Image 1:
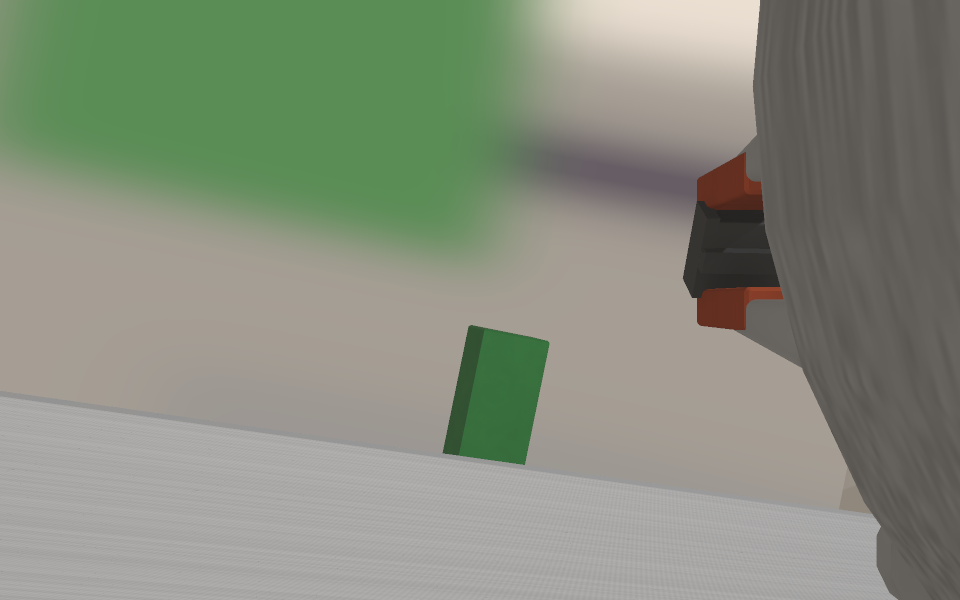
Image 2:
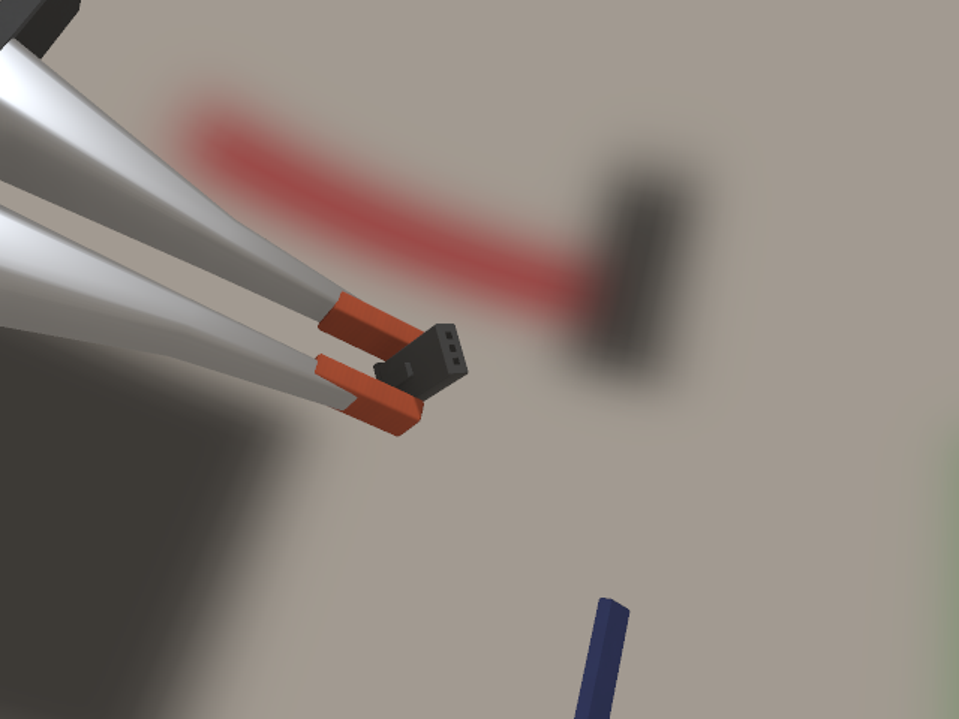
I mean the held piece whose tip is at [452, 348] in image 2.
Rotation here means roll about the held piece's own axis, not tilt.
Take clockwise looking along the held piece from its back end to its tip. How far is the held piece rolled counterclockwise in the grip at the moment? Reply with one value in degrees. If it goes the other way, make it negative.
-31

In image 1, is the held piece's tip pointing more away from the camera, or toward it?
away
